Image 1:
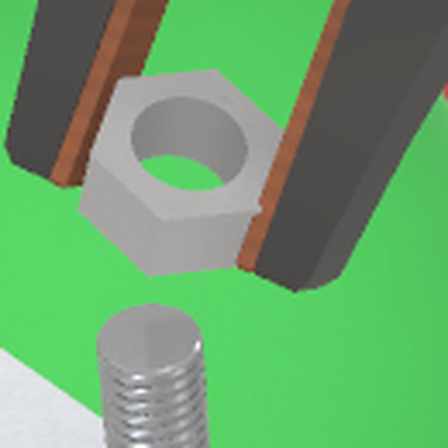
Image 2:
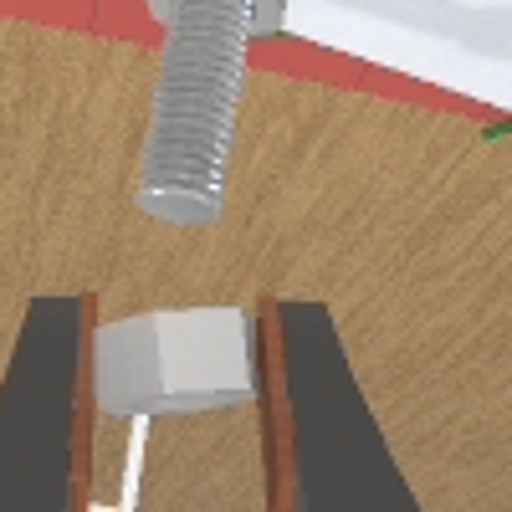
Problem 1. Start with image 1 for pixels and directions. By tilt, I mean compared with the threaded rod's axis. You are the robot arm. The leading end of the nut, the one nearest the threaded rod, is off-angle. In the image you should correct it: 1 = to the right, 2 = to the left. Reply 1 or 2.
1
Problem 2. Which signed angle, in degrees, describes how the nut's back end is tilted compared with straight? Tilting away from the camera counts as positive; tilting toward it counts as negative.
-13°
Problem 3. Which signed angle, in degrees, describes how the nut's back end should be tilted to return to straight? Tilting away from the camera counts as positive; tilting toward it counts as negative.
+13°
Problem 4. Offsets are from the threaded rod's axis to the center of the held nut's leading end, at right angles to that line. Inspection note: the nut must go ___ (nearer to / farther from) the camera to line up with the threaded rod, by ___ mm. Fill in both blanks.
Nearer to, 1.8 mm
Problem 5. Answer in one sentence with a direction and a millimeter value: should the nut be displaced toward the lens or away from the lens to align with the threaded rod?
It should be displaced 1.8 mm toward the lens.
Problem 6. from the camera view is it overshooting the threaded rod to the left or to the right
to the right
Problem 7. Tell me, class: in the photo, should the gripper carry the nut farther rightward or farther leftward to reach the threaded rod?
It should carry it farther leftward.
